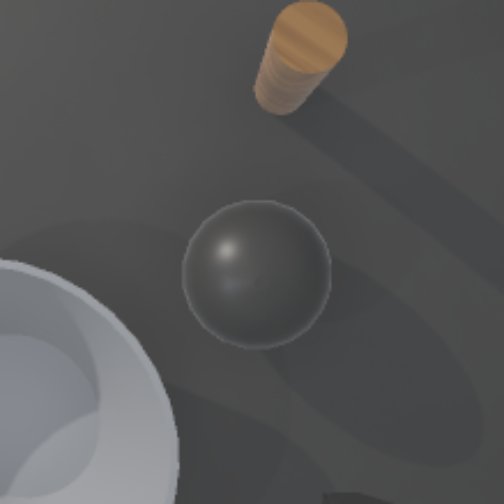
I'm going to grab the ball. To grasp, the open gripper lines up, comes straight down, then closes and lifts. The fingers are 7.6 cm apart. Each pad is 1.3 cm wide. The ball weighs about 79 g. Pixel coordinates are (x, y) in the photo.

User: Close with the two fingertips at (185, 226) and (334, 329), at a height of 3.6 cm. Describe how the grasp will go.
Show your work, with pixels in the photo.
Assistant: Way in: clear.
The fingers overlap it by 2.7 cm from their tips.
Width at the pads: 6.1 cm
Once gripped, the pads press on it about 10° from head-on.
Weight: about 79 g
Center of mass: (257, 274), 0.0 cm horizontally from the middle of where it's gripped
The pads can hold that.
Answer: It's held firmly, and lifts cleanly.
